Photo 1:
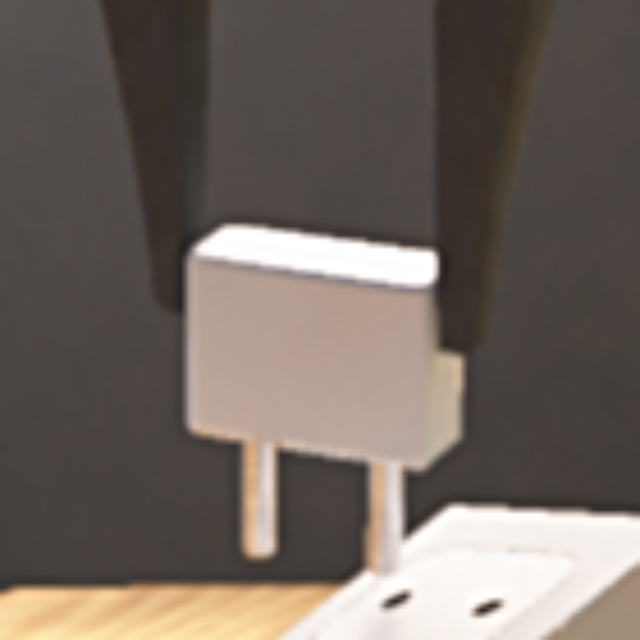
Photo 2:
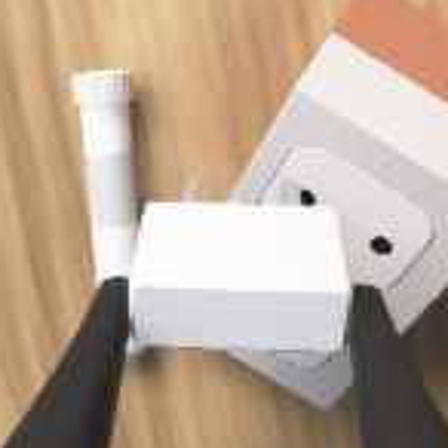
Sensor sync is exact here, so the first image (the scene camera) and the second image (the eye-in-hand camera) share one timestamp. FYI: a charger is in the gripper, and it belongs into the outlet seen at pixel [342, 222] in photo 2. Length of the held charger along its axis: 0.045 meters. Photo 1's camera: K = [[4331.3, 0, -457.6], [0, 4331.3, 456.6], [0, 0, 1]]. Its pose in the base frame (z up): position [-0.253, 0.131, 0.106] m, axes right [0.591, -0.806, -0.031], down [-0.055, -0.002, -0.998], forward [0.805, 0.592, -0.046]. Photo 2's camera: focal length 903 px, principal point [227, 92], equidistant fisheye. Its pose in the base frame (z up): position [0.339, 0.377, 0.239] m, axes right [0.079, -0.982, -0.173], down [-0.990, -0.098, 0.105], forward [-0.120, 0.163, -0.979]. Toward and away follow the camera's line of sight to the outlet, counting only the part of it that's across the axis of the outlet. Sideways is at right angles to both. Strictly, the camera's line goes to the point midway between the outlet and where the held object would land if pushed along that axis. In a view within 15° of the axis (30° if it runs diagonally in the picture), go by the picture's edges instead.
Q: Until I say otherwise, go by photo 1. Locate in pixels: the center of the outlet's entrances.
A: [441, 603]
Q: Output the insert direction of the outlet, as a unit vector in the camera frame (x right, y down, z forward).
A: [0.45, 0.85, 0.26]
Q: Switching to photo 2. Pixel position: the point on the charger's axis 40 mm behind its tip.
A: [240, 300]
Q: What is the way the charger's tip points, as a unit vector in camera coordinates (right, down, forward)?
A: [0.03, -0.38, 0.92]
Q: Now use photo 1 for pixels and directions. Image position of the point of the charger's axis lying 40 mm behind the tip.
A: [323, 292]
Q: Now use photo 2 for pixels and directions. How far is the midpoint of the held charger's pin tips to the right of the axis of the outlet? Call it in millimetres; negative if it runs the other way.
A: -21.6
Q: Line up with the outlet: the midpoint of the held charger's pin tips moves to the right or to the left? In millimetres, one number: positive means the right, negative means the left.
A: +21.6
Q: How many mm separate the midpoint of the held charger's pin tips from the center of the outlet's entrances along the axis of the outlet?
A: 5.8 mm
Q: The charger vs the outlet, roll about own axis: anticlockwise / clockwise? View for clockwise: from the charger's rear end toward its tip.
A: anticlockwise
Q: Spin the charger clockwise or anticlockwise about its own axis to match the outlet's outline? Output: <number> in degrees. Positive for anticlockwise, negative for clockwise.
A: -24
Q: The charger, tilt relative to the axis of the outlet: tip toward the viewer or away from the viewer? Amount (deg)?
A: away, 18 degrees
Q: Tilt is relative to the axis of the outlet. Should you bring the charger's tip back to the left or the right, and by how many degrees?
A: The right, 16°
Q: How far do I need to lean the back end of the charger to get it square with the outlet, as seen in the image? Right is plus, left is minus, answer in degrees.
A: -16°
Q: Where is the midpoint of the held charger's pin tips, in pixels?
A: [243, 186]
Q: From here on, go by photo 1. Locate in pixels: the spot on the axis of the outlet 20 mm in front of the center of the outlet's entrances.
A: [382, 478]
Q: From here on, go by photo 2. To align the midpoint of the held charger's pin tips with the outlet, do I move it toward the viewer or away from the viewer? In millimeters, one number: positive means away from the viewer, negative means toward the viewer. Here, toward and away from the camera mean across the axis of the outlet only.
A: +0.4
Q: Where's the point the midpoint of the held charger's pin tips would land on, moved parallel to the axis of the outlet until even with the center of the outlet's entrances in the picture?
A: [253, 170]
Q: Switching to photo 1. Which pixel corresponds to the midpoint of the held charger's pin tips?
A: [321, 562]
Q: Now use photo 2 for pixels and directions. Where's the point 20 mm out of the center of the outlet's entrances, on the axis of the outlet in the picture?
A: [311, 285]
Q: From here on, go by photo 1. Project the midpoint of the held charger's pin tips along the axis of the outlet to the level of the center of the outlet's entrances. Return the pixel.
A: [338, 598]
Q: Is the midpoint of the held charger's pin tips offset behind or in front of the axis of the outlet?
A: behind
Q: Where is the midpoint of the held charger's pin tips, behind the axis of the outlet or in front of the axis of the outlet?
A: behind
